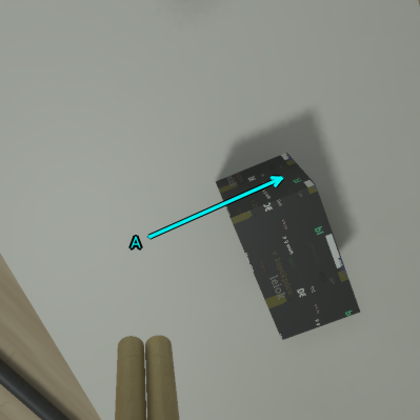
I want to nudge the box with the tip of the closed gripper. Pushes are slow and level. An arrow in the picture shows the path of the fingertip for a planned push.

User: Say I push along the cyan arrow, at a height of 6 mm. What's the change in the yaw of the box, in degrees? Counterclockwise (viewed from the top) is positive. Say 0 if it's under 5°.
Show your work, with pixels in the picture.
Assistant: The push goes from (149, 236) to (281, 178).
In the picture, it goes mostly right.
The center of mass is at (284, 243). Projected to the push's height, it's at (275, 228).
The push's line passes above the center of mass.
Pushing right, above the center of mass, turns it clockwise.
Answer: -57
